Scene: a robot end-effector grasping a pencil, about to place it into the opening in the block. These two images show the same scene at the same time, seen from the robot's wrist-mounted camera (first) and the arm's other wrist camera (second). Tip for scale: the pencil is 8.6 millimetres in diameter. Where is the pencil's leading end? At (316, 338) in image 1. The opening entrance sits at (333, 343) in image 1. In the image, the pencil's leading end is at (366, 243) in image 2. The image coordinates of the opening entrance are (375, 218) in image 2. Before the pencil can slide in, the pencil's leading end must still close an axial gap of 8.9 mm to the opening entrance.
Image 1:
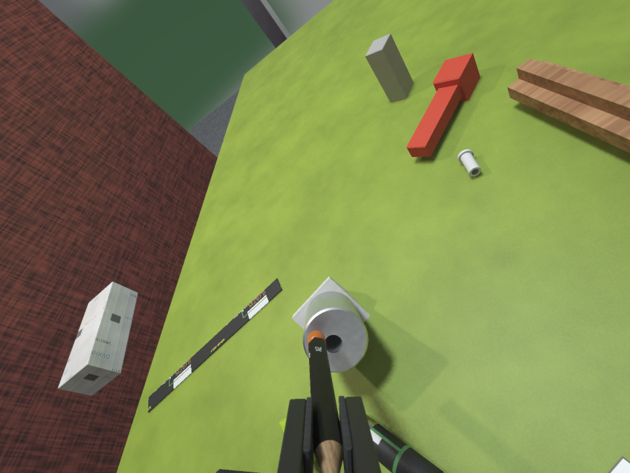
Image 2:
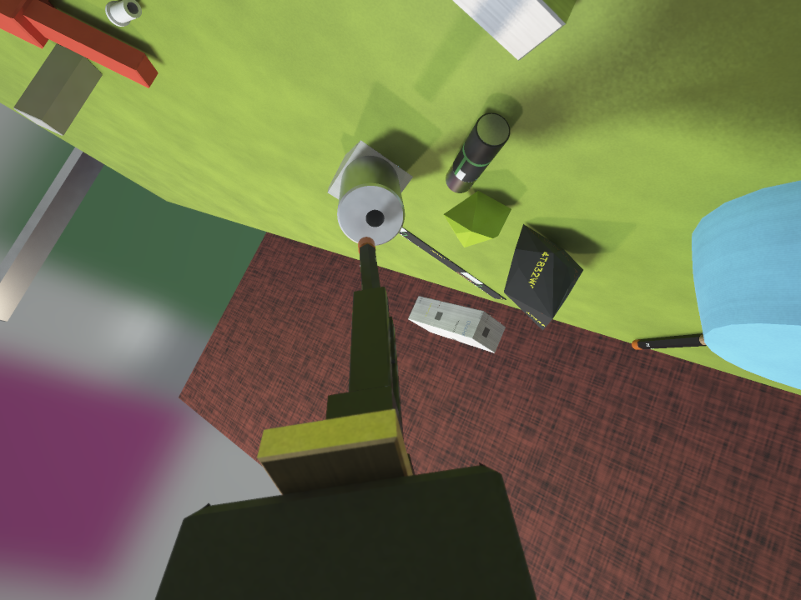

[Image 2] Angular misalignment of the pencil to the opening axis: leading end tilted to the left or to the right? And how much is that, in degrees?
2° left
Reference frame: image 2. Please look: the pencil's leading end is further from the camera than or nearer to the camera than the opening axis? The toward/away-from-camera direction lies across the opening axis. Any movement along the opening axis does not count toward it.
further
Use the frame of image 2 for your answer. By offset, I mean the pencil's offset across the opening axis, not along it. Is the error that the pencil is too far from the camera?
Yes
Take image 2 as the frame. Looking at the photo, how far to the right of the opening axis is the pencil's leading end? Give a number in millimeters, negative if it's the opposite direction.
-4.8
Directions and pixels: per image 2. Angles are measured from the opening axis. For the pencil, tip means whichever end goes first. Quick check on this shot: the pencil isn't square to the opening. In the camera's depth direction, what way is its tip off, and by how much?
Away from the camera, 3°
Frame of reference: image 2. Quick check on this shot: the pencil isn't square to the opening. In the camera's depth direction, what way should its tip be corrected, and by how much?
Toward the camera, 3°
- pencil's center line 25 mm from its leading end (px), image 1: (319, 361)
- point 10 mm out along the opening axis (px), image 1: (334, 351)
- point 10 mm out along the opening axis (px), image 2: (375, 227)
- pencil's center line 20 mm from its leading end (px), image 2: (368, 262)
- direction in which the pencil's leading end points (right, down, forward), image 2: [-0.11, -0.55, 0.83]
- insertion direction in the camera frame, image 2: [-0.07, -0.59, 0.81]
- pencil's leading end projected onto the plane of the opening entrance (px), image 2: (366, 235)
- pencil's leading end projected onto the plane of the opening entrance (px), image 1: (316, 332)
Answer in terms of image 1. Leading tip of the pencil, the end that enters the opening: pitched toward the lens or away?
Toward the lens
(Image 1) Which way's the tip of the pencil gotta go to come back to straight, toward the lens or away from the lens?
Away
